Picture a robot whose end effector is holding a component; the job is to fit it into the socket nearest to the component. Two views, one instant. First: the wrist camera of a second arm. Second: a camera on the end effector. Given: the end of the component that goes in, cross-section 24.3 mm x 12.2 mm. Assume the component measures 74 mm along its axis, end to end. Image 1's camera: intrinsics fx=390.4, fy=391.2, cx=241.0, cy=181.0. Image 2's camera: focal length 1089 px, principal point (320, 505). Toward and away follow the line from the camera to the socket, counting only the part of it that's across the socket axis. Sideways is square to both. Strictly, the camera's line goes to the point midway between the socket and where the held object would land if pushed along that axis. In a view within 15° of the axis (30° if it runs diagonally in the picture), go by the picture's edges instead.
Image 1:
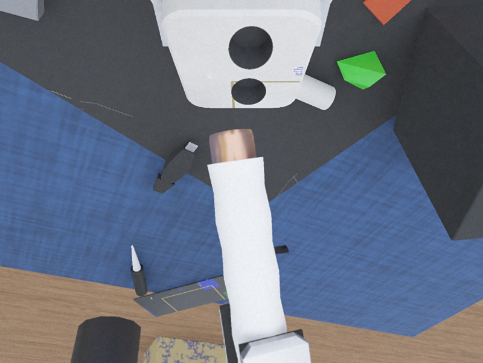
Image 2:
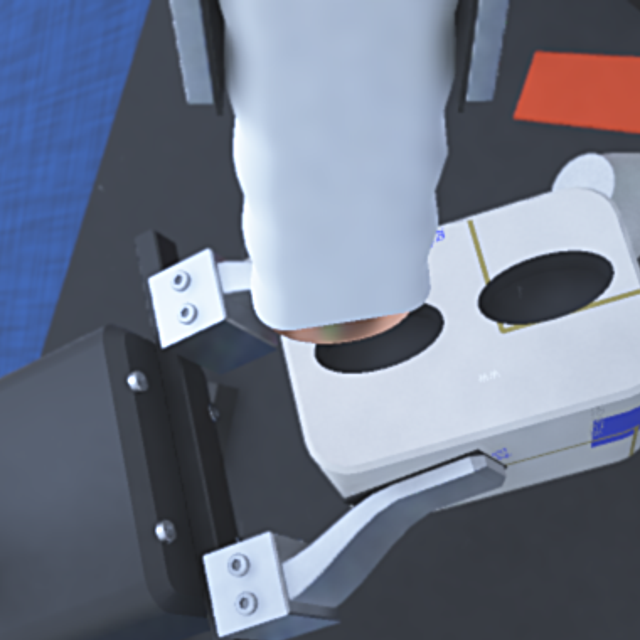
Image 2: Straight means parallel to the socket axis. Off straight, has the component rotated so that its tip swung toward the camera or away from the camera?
Toward the camera
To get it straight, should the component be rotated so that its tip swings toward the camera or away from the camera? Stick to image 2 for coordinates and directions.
Away from the camera
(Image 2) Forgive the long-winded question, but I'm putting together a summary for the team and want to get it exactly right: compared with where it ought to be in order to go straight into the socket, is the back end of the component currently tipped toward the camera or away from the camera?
Away
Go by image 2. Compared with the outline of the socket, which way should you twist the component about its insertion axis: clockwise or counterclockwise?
Twist it counterclockwise.
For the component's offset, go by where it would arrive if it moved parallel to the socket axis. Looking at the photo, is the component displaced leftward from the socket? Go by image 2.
Yes
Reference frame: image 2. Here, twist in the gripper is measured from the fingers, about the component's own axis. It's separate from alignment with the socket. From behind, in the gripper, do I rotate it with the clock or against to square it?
with
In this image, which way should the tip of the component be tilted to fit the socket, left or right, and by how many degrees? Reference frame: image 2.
Right, 14 degrees
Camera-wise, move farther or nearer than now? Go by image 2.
Farther
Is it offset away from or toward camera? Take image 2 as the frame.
Toward
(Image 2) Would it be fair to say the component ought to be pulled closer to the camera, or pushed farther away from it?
pushed
